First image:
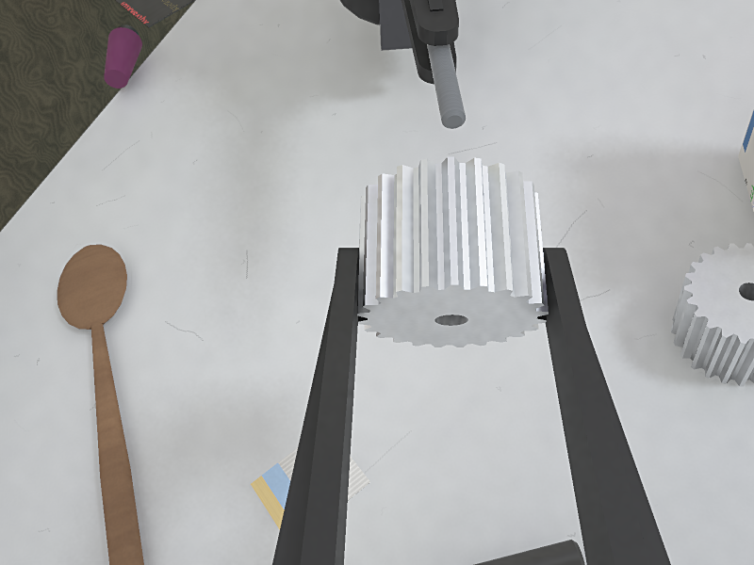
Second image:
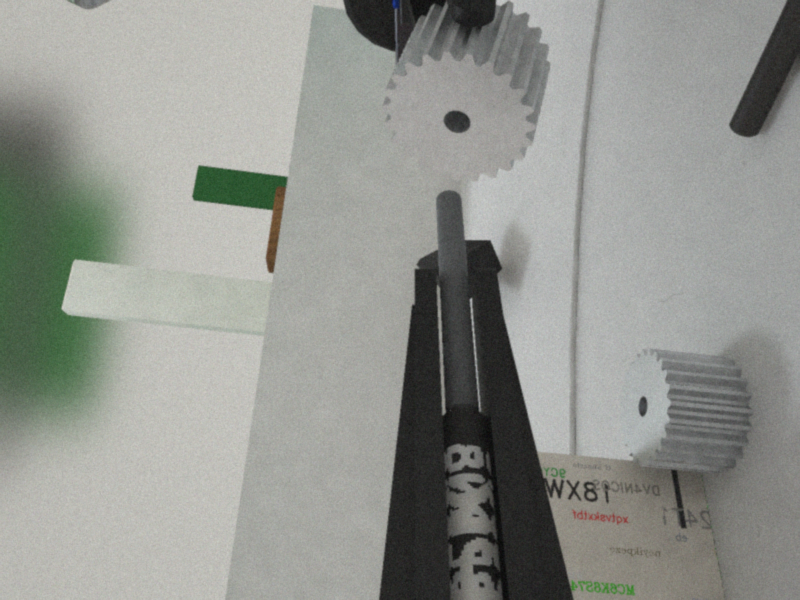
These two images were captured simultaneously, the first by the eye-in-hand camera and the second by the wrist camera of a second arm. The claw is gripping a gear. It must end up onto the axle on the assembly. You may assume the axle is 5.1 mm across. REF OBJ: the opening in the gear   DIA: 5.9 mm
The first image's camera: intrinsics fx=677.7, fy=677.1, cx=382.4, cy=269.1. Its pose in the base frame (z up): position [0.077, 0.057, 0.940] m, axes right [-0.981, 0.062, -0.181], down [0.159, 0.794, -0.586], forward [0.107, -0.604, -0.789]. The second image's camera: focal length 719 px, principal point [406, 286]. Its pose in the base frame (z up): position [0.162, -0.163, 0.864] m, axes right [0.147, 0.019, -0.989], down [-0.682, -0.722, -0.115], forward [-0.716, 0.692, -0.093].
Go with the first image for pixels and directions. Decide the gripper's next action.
Tilt the gear's rear end 7.7° right and 13.8° closer to the camera, pivoting on its leading end. Move the gear 4 mm right and 2 mm closer to the camera. Then push it straight on.
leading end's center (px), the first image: [448, 204]
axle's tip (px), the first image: [454, 121]
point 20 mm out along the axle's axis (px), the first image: [468, 190]
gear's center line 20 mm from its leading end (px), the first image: [451, 303]
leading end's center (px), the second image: [457, 121]
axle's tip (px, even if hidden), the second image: [448, 197]
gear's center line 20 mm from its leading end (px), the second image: [475, 68]
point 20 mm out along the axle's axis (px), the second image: [444, 139]
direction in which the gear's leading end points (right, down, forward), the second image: [-0.26, 0.75, -0.61]
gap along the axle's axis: 21 mm
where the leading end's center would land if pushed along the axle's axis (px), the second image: [462, 182]
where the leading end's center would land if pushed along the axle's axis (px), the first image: [435, 132]
